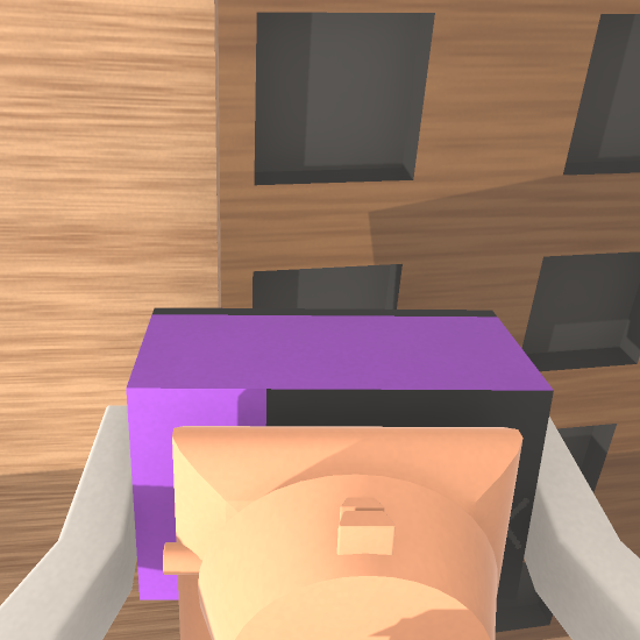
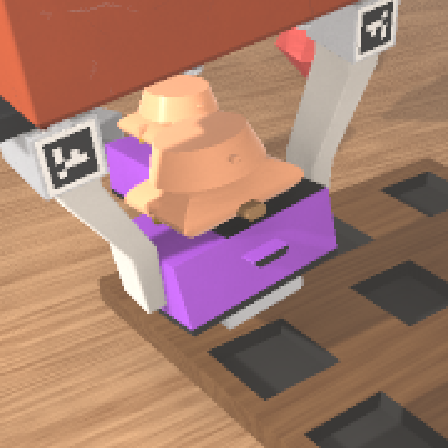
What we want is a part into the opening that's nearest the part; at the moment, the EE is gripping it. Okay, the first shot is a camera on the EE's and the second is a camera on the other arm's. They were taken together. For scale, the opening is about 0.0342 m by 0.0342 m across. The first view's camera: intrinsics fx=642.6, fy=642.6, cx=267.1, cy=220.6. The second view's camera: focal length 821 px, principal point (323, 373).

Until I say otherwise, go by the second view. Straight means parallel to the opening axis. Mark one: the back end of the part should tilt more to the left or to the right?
right
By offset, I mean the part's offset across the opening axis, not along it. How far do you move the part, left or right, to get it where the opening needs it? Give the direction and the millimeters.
10.9 mm right
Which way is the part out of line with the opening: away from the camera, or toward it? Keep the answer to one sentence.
It is out of line away from the camera.
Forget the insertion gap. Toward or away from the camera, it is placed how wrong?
Too far away from the camera
